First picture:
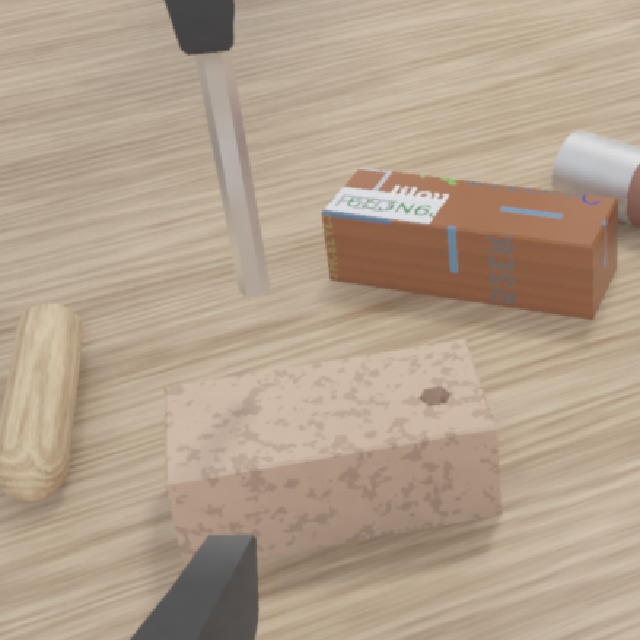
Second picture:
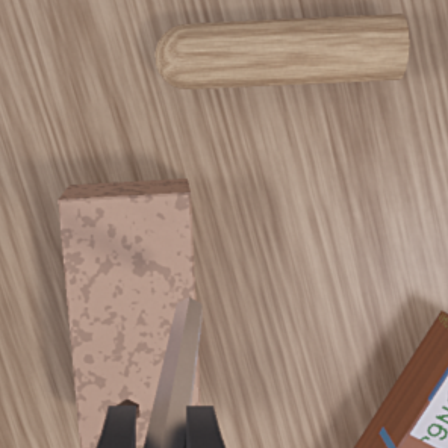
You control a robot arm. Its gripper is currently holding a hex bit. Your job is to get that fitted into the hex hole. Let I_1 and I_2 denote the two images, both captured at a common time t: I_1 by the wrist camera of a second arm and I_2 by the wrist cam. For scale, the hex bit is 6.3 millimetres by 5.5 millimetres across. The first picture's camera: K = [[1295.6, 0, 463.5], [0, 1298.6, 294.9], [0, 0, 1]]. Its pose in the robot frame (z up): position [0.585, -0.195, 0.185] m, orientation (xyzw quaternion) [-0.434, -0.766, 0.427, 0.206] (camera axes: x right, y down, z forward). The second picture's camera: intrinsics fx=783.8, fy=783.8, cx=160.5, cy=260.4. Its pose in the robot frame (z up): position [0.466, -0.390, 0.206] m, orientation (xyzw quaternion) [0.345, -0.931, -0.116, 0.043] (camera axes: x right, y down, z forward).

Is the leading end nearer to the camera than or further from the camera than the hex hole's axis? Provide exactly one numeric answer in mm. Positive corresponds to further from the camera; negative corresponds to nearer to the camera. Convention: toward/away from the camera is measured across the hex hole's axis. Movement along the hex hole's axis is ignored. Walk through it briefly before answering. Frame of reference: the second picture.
The second picture: leading end at (189, 310), hex hole at (127, 411)
The first picture: leading end at (254, 289), hex hole at (435, 396)
Let g be the gap along the axis, d the offset away from the second picture's camera, and s the offset to the right in the second picture
s ≈ 13.9 mm
In the second picture it looks -22.3 mm out along the axis: 0.42 g + 0.9 d - 0.07 s = -22.3
In the first picture it looks 24.4 mm out along the axis: 0.79 g + 0.03 d + 0.61 s = 24.4
Solving: g = 21.4 mm, d = -33.7 mm
Answer: -33.7
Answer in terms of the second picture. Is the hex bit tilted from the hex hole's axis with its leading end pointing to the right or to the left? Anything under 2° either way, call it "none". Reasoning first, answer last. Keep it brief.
Leading end at (189, 310)
50 mm back along its center line: (171, 411)
If it were straight, that would be at (201, 410)
The difference has a component of 29.2 px to the left
At about 6.52 px/mm, that's 29.2 / 6.52 = 4.5 mm
Its rear end leans asin(4.5 / 50) = 5° that way, so its leading end points to the right
Answer: right
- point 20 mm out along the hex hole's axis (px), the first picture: (428, 314)
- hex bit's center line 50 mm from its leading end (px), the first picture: (215, 68)
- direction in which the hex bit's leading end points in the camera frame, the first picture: [0.04, 0.78, 0.62]
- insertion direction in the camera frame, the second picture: [0.00, -0.25, 0.97]
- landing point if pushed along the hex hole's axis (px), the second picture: (186, 283)
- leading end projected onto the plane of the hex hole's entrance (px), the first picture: (269, 375)
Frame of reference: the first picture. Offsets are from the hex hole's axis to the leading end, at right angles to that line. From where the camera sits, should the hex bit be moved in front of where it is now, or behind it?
in front
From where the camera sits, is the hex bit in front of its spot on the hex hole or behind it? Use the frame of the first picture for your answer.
behind
